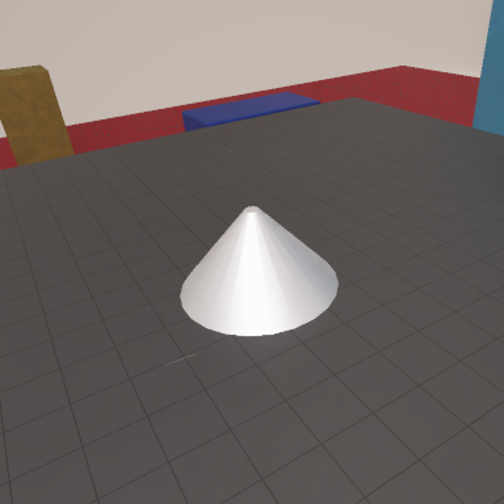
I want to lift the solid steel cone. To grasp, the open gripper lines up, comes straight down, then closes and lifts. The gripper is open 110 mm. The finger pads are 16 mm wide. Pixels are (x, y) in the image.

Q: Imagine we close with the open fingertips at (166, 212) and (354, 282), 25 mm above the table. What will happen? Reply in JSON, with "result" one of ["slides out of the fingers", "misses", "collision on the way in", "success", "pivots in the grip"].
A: {"result": "slides out of the fingers"}
